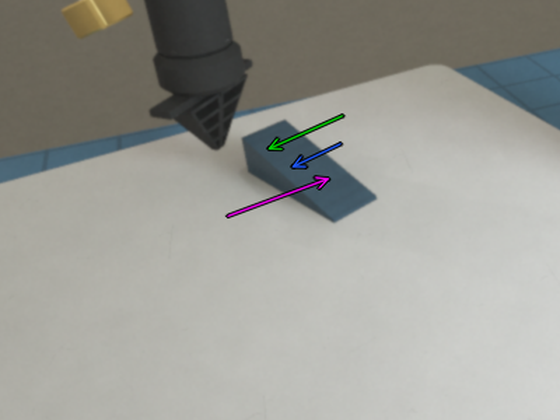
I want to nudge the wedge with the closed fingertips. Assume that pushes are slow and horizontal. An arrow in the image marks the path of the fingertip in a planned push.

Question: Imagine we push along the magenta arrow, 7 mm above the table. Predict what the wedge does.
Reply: It slides, and turns counterclockwise by about 40° (seen from above).
